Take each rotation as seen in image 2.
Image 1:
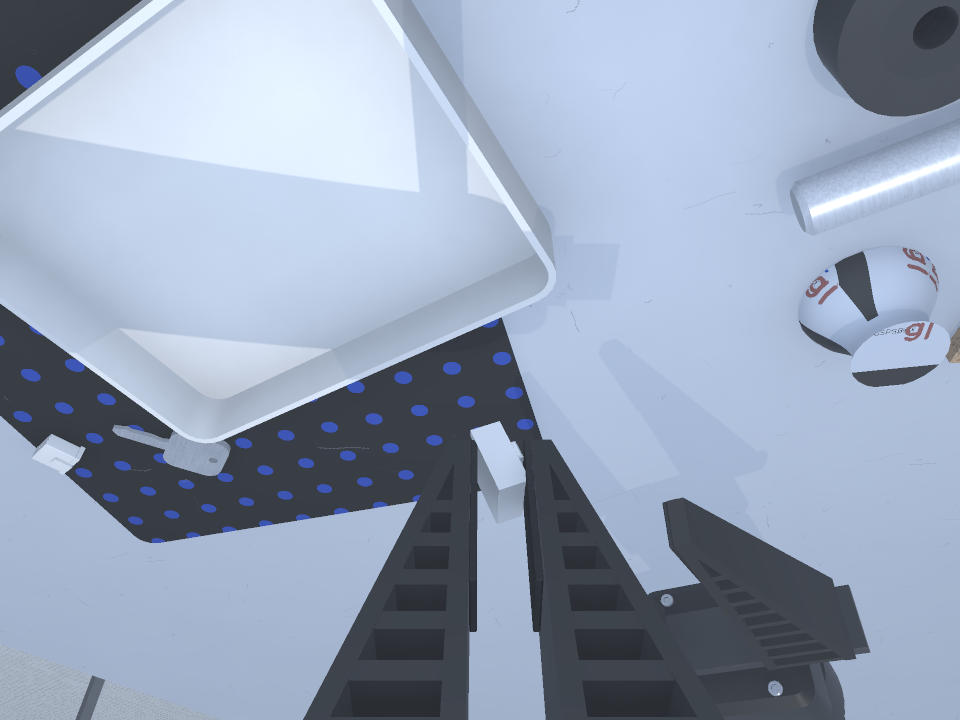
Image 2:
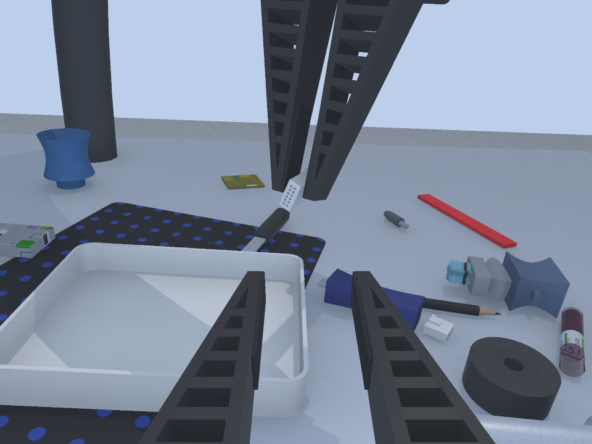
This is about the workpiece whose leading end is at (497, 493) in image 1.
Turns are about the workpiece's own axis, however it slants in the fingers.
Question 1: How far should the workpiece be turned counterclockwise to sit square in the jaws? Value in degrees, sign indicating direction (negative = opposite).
22
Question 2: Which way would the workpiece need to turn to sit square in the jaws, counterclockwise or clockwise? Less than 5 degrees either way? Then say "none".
counterclockwise
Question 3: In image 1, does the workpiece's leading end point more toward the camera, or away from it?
away
